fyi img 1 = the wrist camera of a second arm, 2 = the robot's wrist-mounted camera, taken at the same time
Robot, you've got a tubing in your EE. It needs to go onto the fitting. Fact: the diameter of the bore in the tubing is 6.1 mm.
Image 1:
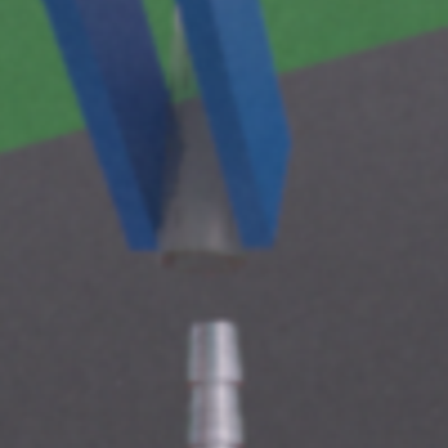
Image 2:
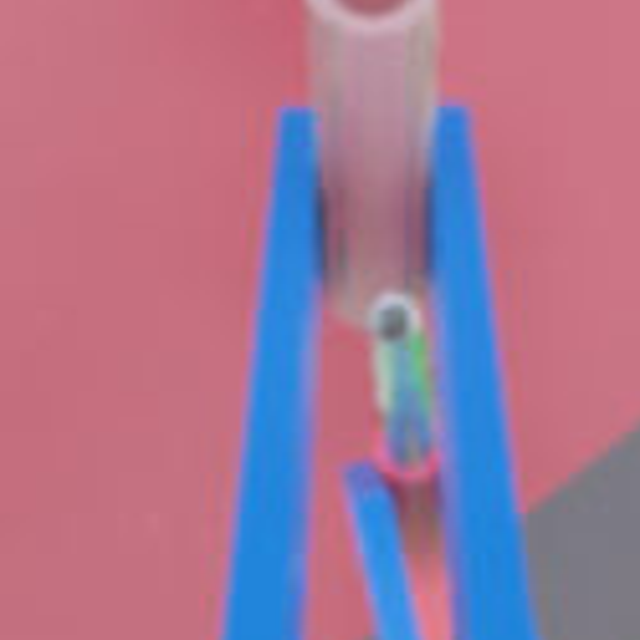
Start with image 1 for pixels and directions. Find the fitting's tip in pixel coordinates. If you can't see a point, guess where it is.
(213, 327)

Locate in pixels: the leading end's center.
(201, 263)

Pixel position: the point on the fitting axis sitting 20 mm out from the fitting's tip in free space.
(210, 143)

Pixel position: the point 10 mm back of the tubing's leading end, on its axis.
(206, 172)

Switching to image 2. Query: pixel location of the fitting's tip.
(394, 318)

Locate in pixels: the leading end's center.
(375, 281)

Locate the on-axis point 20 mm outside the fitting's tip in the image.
(379, 196)

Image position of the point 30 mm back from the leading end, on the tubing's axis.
(373, 64)

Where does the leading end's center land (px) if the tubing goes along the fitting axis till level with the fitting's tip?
(380, 320)

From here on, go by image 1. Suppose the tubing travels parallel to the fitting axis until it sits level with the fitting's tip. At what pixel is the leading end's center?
(202, 328)

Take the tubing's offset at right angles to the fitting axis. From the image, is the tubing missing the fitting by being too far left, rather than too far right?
Yes

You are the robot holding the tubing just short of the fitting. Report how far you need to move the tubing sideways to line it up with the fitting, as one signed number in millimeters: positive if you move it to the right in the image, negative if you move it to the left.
+1.2 mm

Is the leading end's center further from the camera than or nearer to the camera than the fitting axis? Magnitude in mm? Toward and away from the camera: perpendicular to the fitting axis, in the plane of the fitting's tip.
further, 0.2 mm

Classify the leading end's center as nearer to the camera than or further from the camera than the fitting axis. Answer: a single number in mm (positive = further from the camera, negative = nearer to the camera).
0.2
